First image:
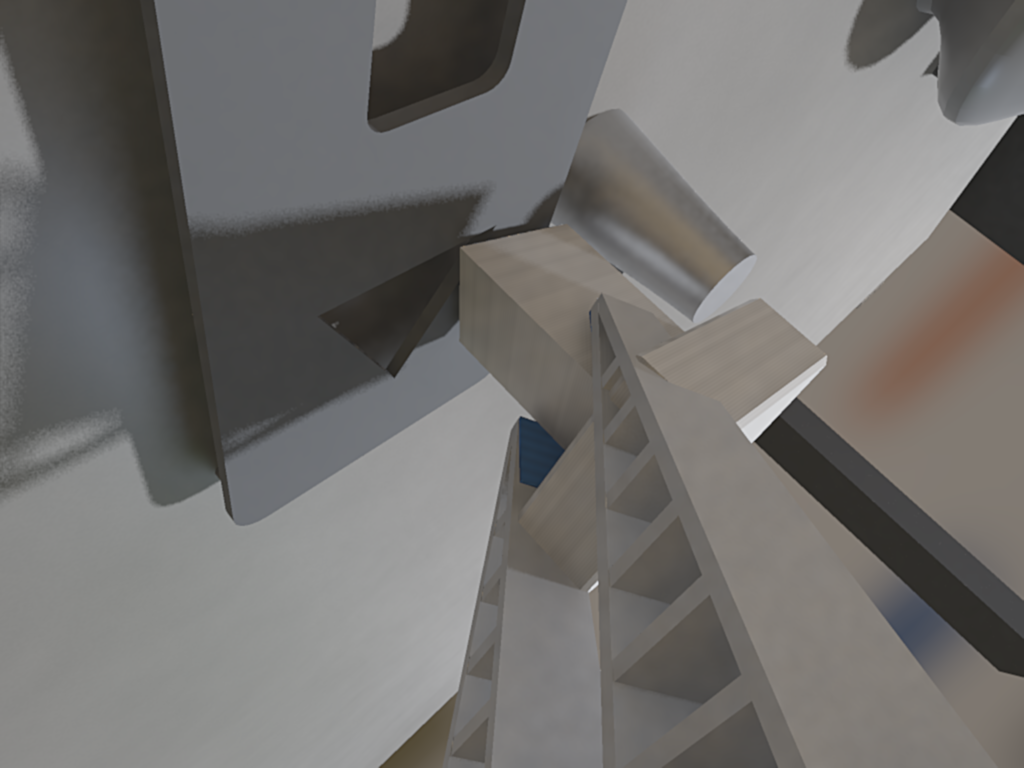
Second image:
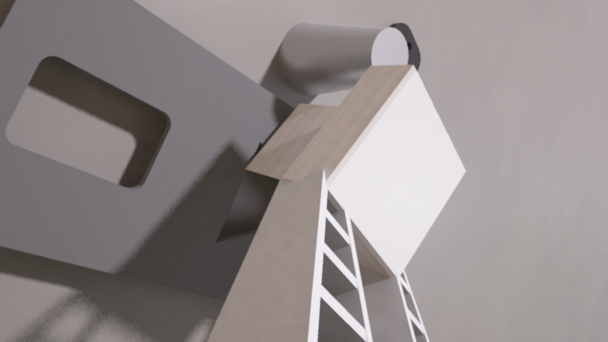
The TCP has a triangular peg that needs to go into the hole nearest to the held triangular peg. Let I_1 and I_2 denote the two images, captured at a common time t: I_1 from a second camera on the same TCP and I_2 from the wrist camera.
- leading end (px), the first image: (492, 268)
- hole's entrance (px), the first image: (406, 309)
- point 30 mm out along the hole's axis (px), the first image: (521, 430)
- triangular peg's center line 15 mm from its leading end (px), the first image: (547, 322)
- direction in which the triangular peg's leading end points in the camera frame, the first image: [-0.66, -0.68, 0.30]
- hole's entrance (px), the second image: (261, 202)
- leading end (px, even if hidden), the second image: (285, 152)
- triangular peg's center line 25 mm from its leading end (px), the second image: (333, 162)
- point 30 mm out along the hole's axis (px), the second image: (317, 223)
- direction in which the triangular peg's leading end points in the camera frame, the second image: [-0.63, -0.17, 0.76]
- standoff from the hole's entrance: 1.3 mm
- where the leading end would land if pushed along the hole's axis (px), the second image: (283, 151)
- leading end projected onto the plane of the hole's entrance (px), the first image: (488, 264)

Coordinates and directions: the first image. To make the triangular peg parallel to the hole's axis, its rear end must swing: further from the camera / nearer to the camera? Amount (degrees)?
0.0 degrees

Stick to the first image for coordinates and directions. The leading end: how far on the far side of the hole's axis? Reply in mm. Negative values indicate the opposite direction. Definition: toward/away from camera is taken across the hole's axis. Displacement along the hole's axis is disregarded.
11.0

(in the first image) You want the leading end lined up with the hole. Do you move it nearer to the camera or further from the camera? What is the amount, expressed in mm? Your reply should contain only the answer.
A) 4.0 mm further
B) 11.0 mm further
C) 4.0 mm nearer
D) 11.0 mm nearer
D

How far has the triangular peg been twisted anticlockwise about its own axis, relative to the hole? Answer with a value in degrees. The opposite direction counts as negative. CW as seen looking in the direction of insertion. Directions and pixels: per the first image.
-18.5
